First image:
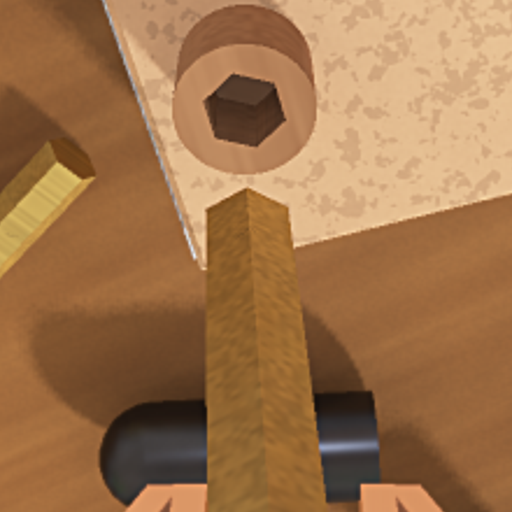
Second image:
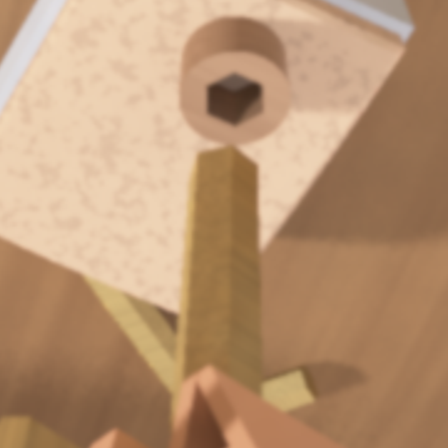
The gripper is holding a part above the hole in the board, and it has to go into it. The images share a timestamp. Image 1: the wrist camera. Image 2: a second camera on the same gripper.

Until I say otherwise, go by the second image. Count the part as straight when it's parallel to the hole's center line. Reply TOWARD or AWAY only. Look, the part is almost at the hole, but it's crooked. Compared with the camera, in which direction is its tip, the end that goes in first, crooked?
TOWARD
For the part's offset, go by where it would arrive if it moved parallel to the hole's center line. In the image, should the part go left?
No
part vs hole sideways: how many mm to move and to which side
1.6 mm, right
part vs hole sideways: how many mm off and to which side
1.6 mm, left
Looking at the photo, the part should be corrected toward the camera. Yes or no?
No
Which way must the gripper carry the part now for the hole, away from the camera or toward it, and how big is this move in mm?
Away from the camera, 1.3 mm.
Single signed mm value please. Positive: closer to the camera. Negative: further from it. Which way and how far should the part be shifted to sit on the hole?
-1.3
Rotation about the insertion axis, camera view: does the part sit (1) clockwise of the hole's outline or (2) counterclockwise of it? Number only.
1
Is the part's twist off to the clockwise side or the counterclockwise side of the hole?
clockwise
